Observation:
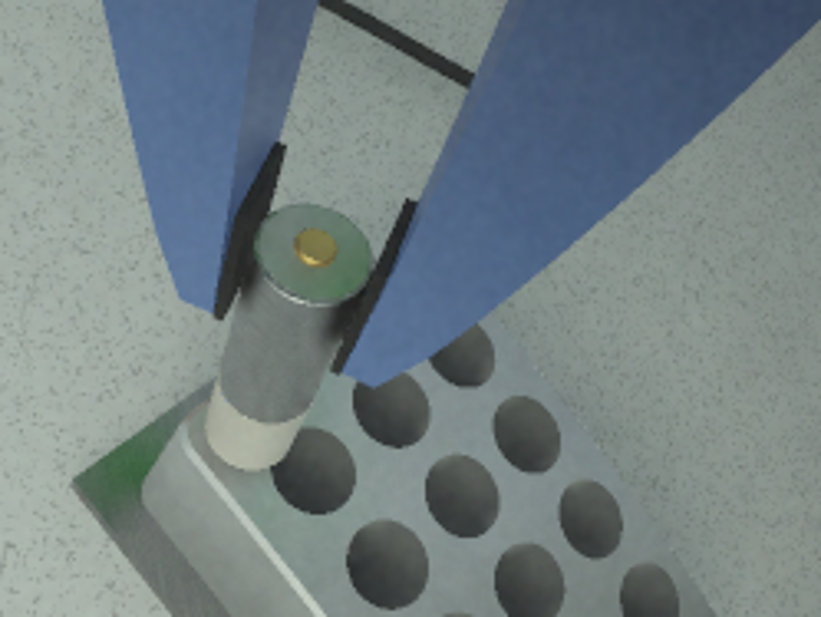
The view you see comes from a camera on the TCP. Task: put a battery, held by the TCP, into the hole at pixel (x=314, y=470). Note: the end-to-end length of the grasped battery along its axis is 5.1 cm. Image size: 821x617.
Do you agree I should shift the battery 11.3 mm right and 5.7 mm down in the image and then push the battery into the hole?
Not yet. Swing the battery's rear end 7 deg right and 4 deg down in the image, pivoting on its tip. Then make that move, and slide it straight in.

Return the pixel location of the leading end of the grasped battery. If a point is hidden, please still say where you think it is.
[249, 429]

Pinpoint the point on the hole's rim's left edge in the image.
[270, 468]

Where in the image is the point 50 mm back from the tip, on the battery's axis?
[314, 251]

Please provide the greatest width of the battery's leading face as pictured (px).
89 px

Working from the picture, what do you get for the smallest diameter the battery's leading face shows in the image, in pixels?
80 px

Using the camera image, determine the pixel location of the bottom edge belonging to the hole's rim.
[316, 514]

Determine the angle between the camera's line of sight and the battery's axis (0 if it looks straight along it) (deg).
26 deg

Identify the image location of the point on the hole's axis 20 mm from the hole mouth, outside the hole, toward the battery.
[361, 428]

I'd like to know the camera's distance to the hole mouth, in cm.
16.0 cm

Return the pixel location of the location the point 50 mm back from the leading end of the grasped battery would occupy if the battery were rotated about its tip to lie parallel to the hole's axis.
[372, 282]

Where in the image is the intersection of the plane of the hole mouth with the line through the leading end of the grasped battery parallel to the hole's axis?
[245, 433]
